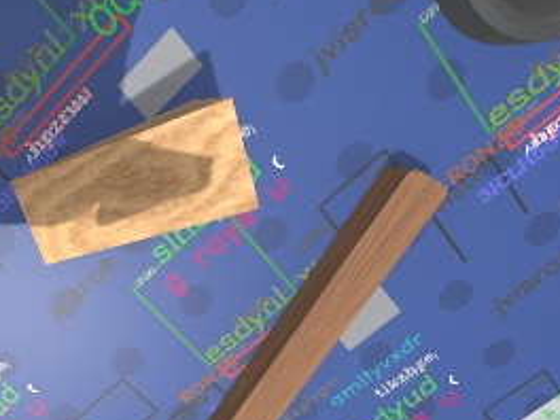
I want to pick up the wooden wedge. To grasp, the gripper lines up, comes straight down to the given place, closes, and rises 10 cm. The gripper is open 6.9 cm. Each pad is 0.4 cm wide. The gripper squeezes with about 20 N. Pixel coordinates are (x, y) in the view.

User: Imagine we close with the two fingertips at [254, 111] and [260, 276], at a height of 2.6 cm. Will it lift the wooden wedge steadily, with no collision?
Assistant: No.
